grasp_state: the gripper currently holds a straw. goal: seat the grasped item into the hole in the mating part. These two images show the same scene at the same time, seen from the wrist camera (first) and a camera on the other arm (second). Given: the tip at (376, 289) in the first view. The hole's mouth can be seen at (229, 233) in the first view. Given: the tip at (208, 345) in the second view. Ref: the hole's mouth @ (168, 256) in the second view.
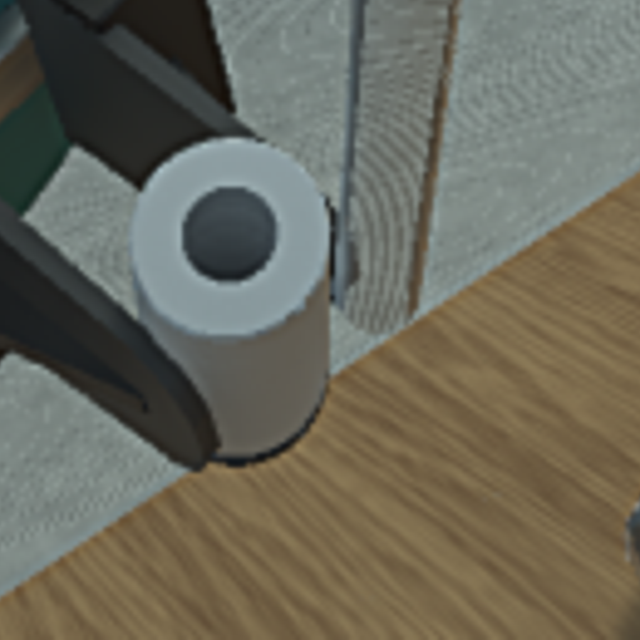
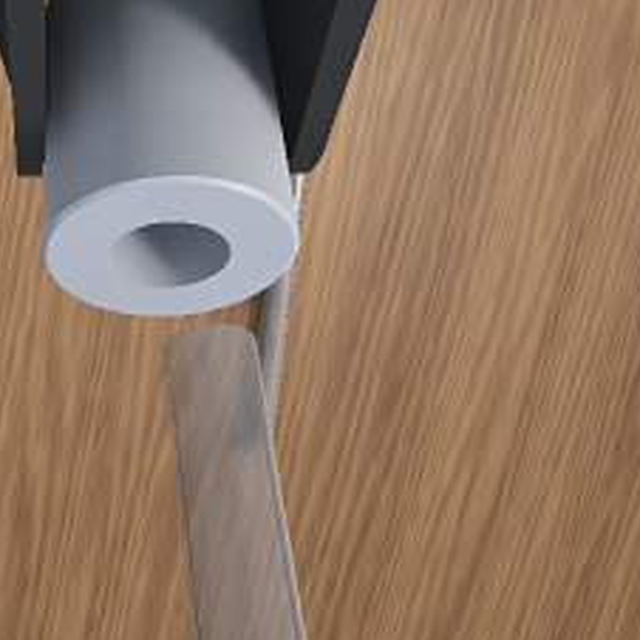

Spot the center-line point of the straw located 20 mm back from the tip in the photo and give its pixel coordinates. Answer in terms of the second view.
(237, 559)
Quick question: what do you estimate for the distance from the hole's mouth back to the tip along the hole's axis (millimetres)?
0 mm
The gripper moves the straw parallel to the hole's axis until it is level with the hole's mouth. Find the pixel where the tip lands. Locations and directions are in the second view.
(208, 342)
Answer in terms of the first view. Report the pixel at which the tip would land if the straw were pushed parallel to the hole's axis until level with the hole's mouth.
(376, 290)
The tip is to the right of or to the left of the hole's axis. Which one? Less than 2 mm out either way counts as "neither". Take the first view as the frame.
Right
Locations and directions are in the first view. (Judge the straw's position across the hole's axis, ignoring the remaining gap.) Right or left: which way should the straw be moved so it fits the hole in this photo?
left
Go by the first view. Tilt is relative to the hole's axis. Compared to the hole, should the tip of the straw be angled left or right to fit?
Right.
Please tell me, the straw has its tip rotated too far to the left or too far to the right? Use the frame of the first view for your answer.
Too far to the left.
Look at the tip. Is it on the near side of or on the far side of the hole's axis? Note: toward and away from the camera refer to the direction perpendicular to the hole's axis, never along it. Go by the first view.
Near side
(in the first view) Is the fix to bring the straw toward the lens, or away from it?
Away from the lens, 6 mm.
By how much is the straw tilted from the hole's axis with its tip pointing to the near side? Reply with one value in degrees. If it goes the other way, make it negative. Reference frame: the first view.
2
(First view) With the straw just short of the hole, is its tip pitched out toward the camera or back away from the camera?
Out toward the camera
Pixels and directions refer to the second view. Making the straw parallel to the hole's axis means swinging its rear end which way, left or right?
Left
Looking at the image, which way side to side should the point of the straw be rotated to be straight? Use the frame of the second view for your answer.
Right
